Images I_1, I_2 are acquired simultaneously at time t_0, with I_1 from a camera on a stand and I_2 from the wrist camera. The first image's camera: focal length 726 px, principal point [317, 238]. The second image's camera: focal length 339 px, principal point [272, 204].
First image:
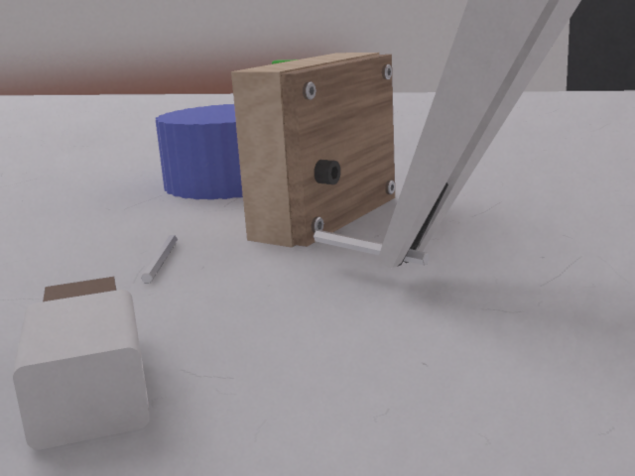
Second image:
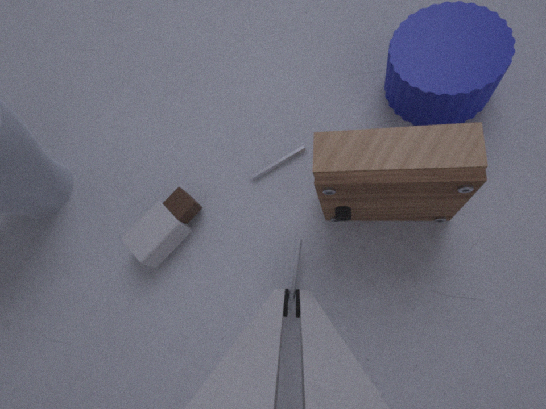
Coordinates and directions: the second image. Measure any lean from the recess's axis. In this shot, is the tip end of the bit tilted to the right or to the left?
It's tilted to the right.
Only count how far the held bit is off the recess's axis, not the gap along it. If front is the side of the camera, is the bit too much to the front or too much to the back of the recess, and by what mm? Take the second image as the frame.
Too much to the back, 14.8 mm.
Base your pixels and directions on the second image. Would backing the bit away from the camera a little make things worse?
Yes
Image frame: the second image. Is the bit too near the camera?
No
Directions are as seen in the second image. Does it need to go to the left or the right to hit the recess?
right
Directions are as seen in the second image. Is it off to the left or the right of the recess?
left
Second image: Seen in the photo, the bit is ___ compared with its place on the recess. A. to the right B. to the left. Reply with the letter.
B
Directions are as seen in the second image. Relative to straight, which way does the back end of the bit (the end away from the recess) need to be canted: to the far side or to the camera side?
Camera side
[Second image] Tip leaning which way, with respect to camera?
Toward the camera.
